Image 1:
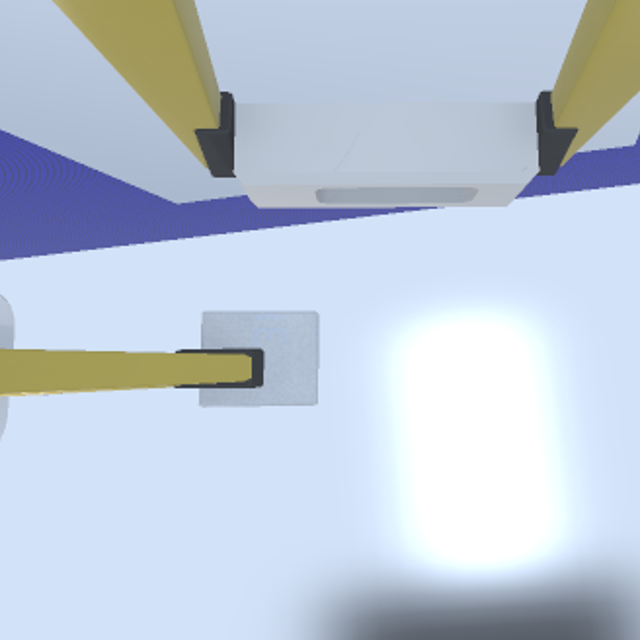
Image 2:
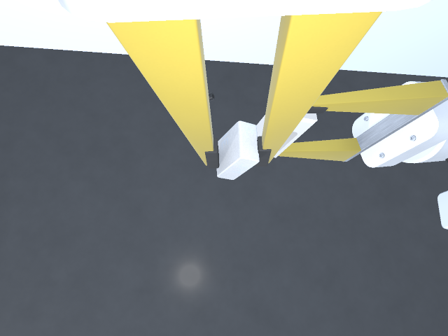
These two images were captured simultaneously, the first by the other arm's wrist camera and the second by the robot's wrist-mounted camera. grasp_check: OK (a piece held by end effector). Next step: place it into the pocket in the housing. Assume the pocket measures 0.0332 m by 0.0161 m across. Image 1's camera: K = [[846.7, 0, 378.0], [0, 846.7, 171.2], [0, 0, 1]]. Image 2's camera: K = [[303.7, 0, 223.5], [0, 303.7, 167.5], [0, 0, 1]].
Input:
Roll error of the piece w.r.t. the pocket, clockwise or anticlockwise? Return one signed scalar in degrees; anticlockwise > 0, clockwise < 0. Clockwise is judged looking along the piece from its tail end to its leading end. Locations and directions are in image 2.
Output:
-8

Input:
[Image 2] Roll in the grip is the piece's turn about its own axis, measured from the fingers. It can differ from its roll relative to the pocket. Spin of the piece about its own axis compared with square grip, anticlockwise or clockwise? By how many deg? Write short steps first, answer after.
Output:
Across its leading end, its midline runs from [227, 132] to [243, 136]
Square in the fingers, that would run from [226, 134] to [244, 134]
So it's rolled about 29° clockwise
Answer: Clockwise, 29 deg

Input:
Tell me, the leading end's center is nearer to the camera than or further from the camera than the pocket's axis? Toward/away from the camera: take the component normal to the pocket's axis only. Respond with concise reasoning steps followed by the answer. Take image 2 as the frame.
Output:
Image 2: leading end at [235, 134], pocket at [278, 141]
Image 1: leading end at [260, 312], pocket at [396, 195]
Let g be the gap along the axis, d the offset away from image 2's camera, and s the offset to the right in image 2
s ≈ -28.0 mm
In image 2 it looks -7.6 mm out along the axis: 0.88 g + 0.47 d + 0.03 s = -7.6
In image 1 it looks -35.5 mm across the axis (right is positive): 0.91 d - 0.42 s = -35.5
Solving: g = 20.1 mm, d = -51.9 mm
Answer: Nearer

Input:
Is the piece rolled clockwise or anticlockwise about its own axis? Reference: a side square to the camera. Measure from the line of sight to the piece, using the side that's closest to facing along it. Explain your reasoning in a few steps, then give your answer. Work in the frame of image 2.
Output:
Across its leading end, its midline runs from [227, 132] to [243, 136]
Square to the camera, that would run from [226, 134] to [244, 133]
So it's rolled about 31° clockwise
Answer: Clockwise

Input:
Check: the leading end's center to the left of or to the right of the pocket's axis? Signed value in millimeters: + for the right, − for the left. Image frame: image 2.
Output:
-28.0

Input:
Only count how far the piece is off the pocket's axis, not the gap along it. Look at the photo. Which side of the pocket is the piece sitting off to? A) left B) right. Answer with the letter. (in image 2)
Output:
A
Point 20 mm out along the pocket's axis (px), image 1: [397, 292]
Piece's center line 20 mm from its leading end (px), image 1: [258, 392]
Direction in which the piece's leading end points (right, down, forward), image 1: [-0.01, -0.97, 0.23]
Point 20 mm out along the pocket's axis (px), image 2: [281, 165]
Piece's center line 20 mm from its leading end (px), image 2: [236, 165]
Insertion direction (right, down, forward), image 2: [-0.03, -0.91, 0.41]
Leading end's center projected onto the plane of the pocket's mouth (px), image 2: [234, 106]
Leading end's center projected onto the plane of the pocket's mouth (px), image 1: [262, 234]
